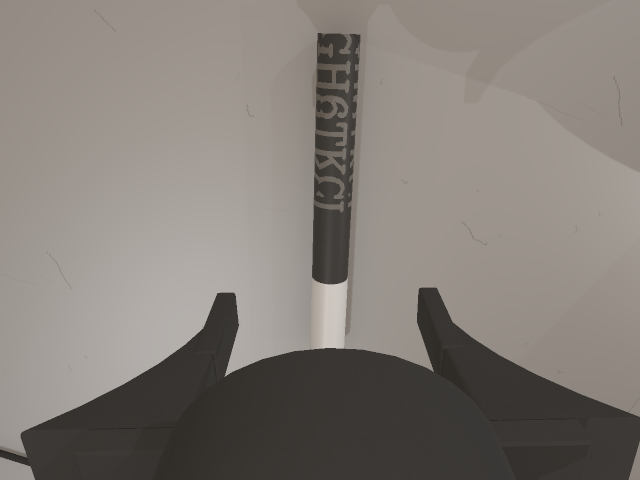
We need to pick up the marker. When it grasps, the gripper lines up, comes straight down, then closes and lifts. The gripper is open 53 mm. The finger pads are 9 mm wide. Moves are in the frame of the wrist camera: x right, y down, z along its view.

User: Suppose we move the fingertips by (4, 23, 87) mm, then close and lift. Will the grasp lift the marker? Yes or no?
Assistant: Yes
